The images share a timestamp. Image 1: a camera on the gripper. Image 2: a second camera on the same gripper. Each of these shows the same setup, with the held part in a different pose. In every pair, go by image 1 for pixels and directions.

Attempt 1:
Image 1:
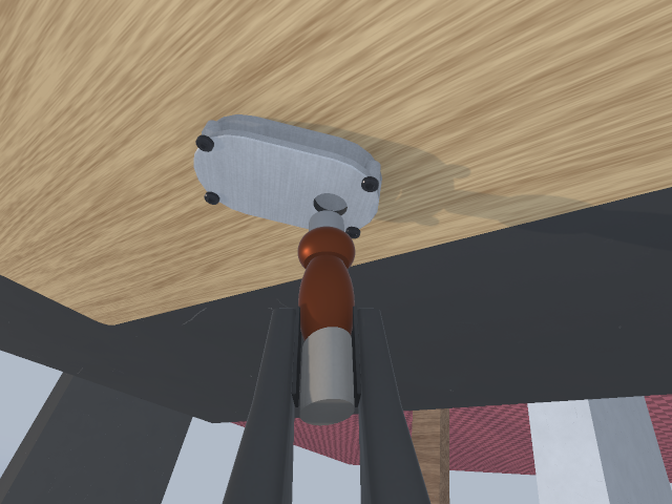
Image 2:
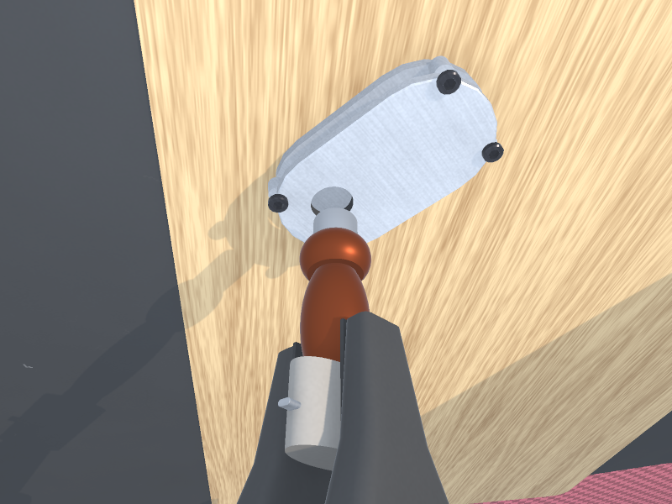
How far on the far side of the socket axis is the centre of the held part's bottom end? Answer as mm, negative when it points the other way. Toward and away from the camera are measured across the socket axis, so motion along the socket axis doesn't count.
-0.1
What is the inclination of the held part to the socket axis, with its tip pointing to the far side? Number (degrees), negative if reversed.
2.0
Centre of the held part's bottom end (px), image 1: [326, 221]
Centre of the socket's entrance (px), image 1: [330, 205]
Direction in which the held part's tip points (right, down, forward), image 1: [0.00, -0.80, 0.60]

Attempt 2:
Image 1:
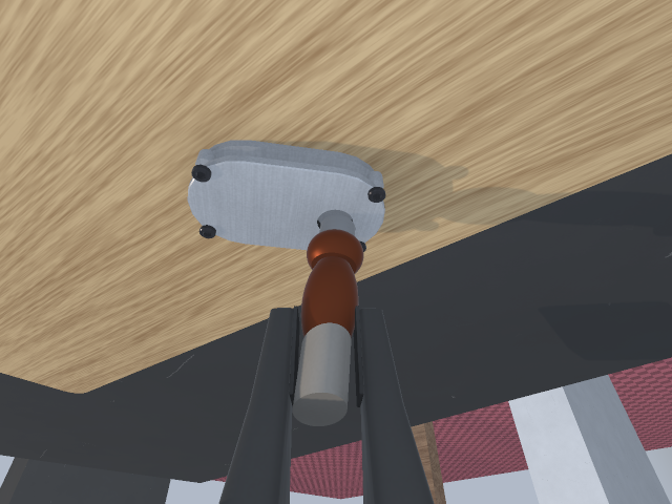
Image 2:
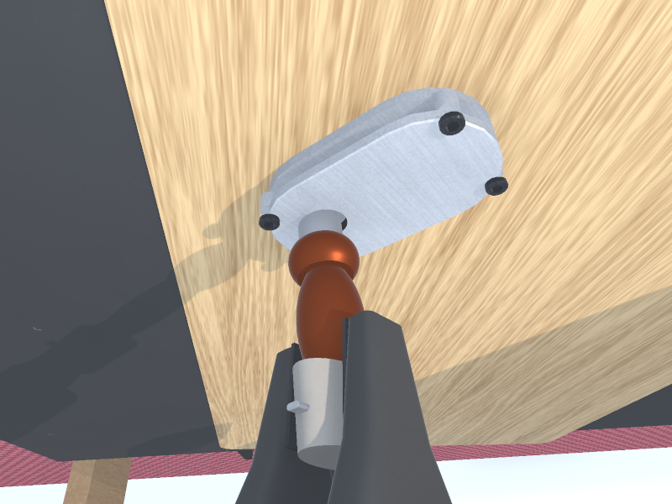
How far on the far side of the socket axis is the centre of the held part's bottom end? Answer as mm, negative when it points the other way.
1.2
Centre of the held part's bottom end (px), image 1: [338, 226]
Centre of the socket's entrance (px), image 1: [334, 222]
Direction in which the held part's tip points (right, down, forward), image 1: [0.09, -0.76, 0.65]

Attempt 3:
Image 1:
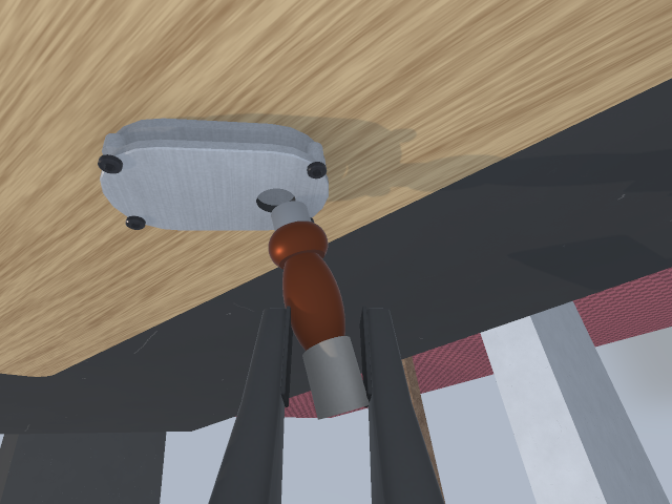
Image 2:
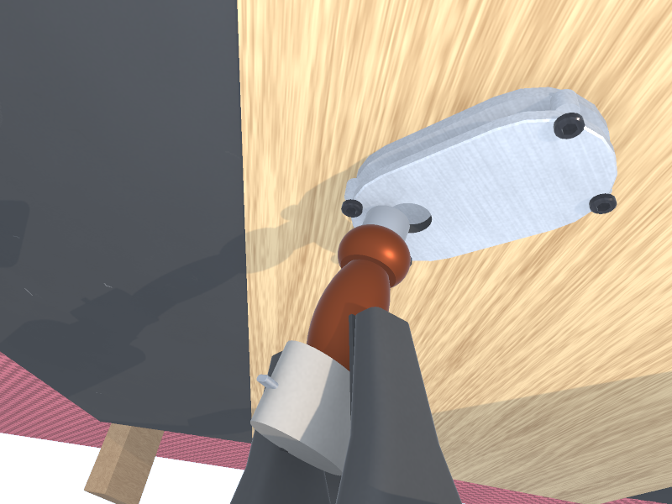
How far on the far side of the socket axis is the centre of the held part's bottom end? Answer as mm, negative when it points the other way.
3.5
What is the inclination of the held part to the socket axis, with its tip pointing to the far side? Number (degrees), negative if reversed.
-7.3
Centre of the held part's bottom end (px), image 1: [288, 210]
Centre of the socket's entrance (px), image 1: [276, 201]
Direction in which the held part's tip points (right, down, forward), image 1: [-0.27, -0.88, 0.38]

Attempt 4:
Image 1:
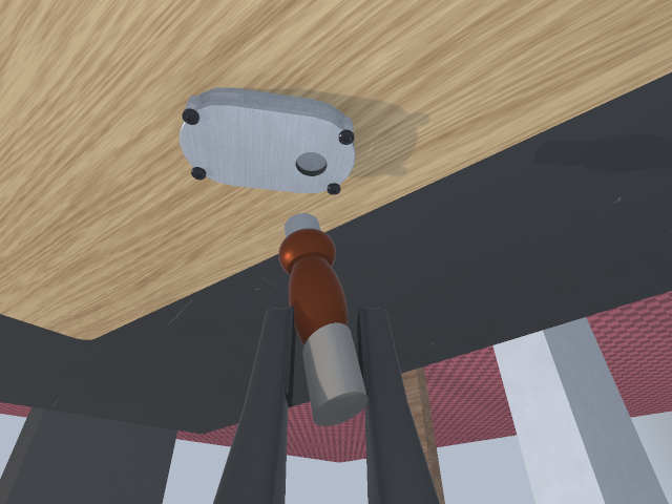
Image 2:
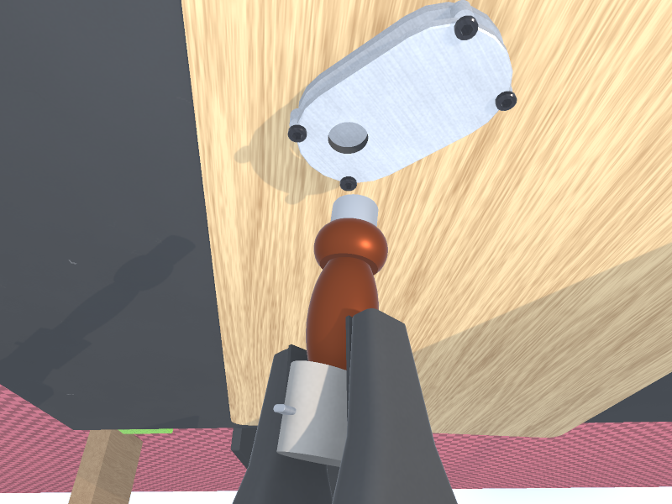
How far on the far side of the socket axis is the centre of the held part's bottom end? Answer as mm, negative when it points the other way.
0.7
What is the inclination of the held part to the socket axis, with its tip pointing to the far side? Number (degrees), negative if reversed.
2.3
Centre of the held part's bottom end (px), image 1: [301, 224]
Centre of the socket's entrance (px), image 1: [311, 164]
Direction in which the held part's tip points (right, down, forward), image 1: [-0.19, -0.77, 0.61]
